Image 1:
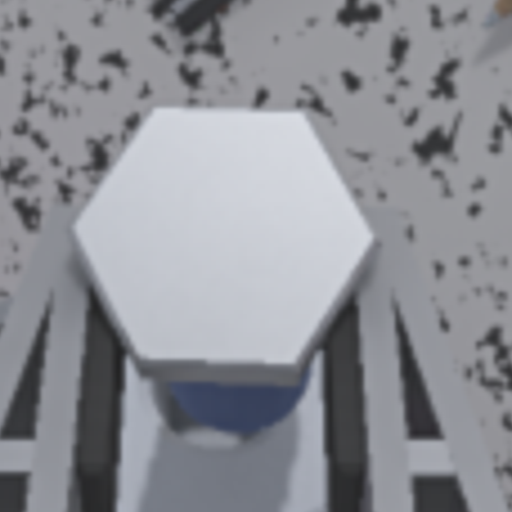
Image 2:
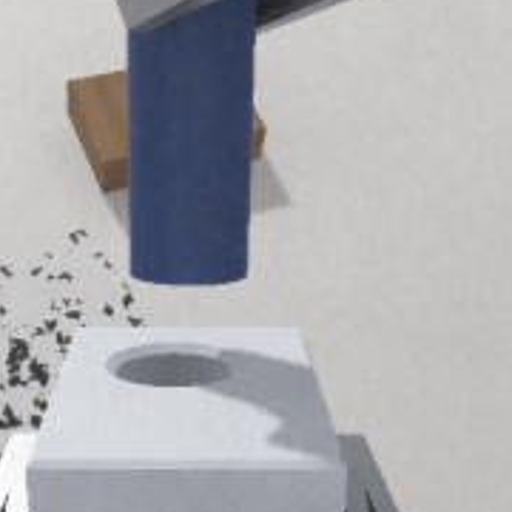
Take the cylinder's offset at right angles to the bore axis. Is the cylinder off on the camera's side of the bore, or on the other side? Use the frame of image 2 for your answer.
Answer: the other side
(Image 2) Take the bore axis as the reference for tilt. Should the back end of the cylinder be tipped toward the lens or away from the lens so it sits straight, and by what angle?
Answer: Toward the lens, 2°
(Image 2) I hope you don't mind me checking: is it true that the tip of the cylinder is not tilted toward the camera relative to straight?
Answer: No
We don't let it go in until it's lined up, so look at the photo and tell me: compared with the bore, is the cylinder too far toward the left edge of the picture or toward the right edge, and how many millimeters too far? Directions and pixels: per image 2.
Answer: Toward the right edge, 1.7 mm
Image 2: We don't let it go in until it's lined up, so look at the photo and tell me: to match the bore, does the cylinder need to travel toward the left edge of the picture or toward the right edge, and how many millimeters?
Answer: Toward the left edge, 1.7 mm
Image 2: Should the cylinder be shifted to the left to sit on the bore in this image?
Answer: Yes
